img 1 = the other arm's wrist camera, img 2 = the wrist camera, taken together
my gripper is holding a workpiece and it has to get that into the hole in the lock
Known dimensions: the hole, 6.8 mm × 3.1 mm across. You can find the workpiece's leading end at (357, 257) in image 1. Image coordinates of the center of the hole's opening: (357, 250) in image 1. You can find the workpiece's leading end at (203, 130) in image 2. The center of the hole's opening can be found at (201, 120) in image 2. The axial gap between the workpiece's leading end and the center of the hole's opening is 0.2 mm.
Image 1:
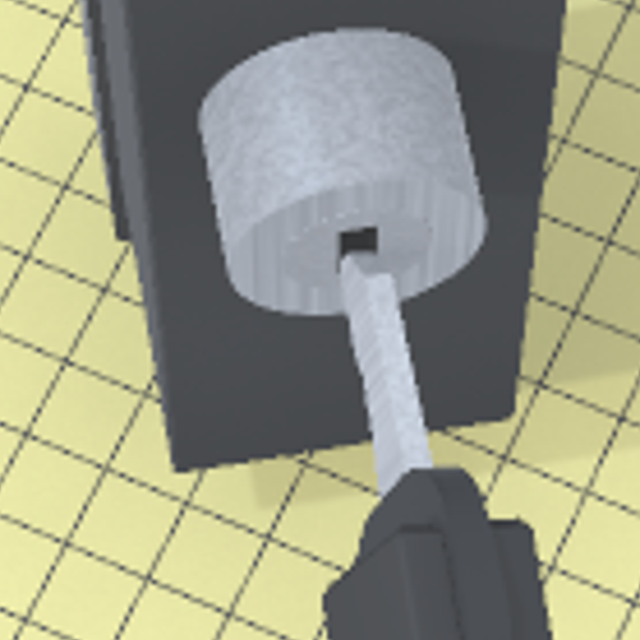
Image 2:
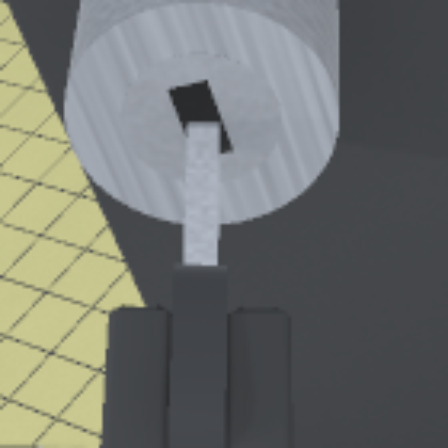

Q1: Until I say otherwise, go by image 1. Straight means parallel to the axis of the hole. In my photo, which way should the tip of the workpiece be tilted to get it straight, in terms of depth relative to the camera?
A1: Away from the camera
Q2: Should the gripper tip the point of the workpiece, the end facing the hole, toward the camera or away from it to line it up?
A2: Away from it
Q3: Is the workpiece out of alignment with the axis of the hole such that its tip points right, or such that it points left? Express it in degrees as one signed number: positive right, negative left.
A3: 0
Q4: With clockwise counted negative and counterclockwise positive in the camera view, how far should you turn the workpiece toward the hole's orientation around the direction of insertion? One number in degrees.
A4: +18°
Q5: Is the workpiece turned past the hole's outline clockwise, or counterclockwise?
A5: clockwise
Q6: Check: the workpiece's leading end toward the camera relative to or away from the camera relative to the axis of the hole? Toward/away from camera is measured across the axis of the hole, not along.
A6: away
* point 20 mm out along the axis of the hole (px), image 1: (404, 480)
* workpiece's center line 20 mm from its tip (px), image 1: (407, 493)
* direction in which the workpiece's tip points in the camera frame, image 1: [-0.20, -0.94, 0.28]
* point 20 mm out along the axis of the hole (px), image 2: (186, 304)
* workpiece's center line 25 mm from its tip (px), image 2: (197, 383)
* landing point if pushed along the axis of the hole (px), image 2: (203, 128)
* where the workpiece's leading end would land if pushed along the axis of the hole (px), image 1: (356, 255)
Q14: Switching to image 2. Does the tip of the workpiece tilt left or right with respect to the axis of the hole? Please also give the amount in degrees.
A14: left, 2°
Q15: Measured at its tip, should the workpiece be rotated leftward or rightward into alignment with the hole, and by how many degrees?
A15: Rightward, 2°
